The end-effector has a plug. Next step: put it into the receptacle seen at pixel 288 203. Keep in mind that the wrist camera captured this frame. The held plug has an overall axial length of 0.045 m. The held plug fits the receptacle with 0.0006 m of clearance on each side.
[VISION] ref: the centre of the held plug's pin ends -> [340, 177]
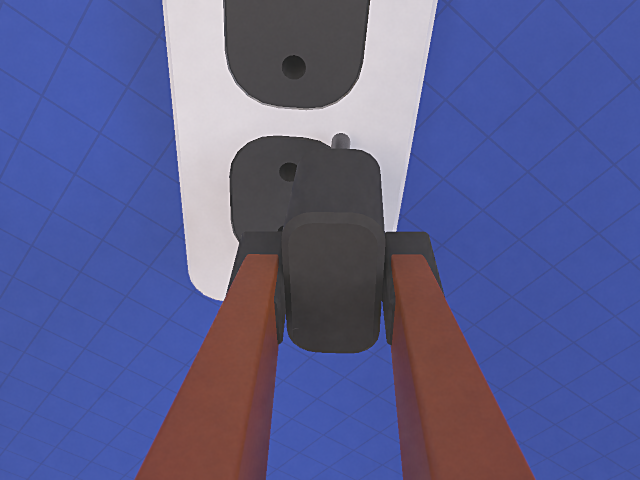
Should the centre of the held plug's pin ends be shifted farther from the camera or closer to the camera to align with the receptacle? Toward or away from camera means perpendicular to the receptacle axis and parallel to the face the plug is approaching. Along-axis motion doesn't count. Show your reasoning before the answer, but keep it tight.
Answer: Tip at [340, 177], receptacle at [288, 203]
Gap along the axis ≈ 6.1 mm
Pushed straight in, it lands at [340, 165]
Its miss has a component of 41.6 px closer to the camera
Scale that way ≈ 3.36 px/mm
Offset = 41.6 / 3.36 = 12.4 mm
=> Farther
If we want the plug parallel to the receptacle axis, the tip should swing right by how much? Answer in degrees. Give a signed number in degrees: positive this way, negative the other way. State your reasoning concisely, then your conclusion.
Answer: Tip at [340, 177]
30 mm back along its center line: [336, 245]
If it were straight, that would be at [341, 250]
The difference has a component of 6.1 px left
At about 5.03 px/mm, that's 6.1 / 5.03 = 1.2 mm
Its tail end leans asin(1.2 / 30) = 2° that way, so its tip points right
=> -2
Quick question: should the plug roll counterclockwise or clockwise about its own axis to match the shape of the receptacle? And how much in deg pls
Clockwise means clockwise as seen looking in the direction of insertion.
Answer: 5 deg clockwise
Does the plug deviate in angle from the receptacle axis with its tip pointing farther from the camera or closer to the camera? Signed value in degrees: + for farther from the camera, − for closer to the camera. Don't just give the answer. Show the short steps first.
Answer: Tip at [340, 177]
30 mm back along its center line: [336, 245]
If it were straight, that would be at [341, 250]
The difference has a component of 3.8 px closer to the camera
At about 4.08 px/mm, that's 3.8 / 4.08 = 0.9 mm
Its tail end leans asin(0.9 / 30) = 2° that way, so its tip points farther from the camera
=> 2
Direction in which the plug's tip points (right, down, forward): [0.06, -0.55, 0.83]
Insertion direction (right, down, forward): [0.02, -0.58, 0.82]
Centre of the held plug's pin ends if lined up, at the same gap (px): [286, 216]
